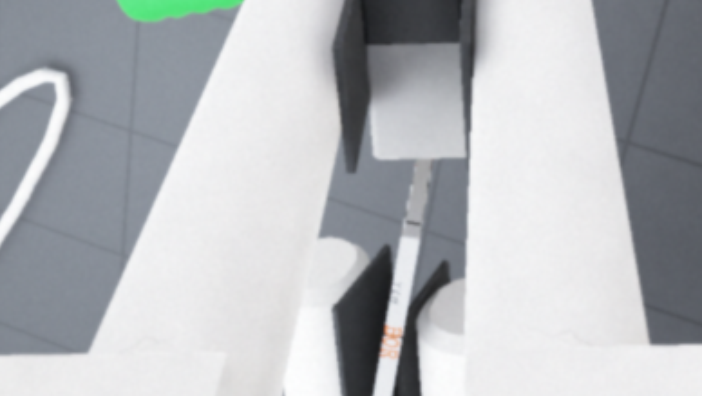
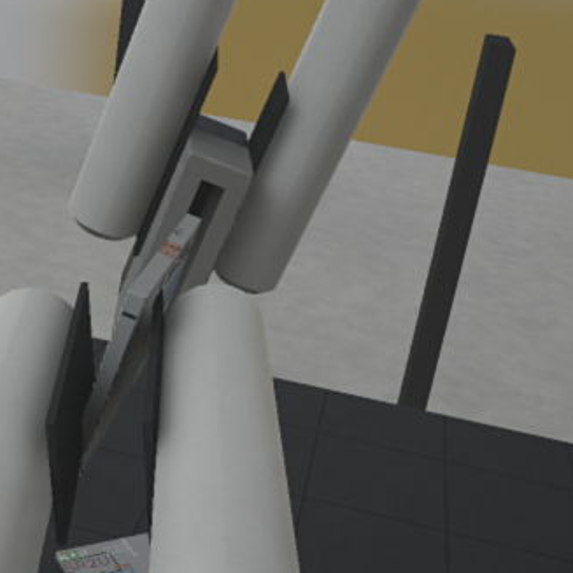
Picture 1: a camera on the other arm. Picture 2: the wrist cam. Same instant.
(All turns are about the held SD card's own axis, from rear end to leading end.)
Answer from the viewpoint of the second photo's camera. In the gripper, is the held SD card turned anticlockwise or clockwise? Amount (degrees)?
clockwise, 22 degrees

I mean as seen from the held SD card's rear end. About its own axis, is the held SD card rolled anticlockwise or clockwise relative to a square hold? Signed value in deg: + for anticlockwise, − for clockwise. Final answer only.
-22

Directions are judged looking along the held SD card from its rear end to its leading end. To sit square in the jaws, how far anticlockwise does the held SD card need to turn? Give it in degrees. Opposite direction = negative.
22
